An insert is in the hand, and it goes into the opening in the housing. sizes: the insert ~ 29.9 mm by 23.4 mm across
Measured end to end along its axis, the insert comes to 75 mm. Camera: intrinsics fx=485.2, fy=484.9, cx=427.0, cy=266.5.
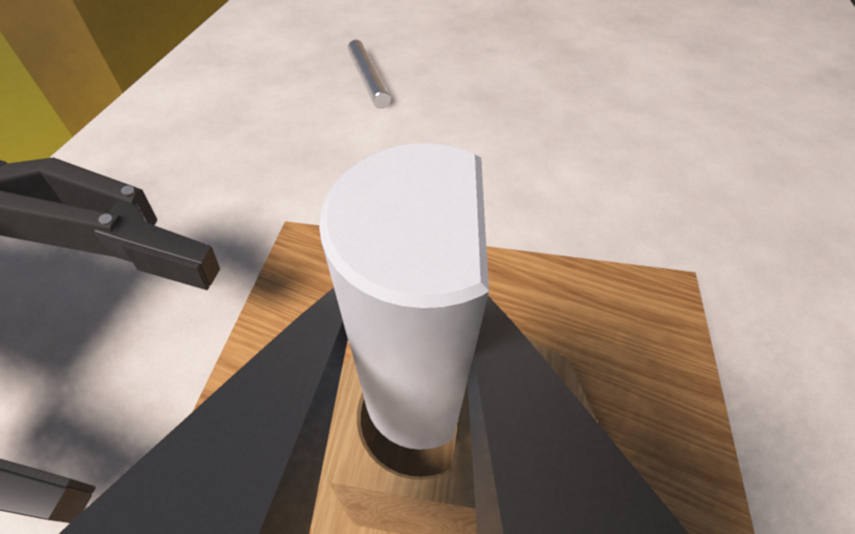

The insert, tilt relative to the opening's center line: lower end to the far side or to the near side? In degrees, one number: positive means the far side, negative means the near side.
5
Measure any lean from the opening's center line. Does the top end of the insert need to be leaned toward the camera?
No
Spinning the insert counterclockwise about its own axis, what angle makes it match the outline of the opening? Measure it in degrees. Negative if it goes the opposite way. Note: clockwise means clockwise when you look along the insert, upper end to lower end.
-8
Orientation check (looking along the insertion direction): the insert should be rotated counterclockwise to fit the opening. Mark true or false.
False
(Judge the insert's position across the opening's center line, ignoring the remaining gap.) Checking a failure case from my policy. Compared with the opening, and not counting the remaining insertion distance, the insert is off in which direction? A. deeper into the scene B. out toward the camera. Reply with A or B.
A
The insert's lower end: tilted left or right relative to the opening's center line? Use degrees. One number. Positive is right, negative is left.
-1
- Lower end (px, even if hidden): [421, 392]
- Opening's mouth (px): [420, 412]
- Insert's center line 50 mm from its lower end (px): [423, 300]
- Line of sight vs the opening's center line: 22 deg
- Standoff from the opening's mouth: 8.3 mm
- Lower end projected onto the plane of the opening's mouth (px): [421, 405]
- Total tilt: 5 deg
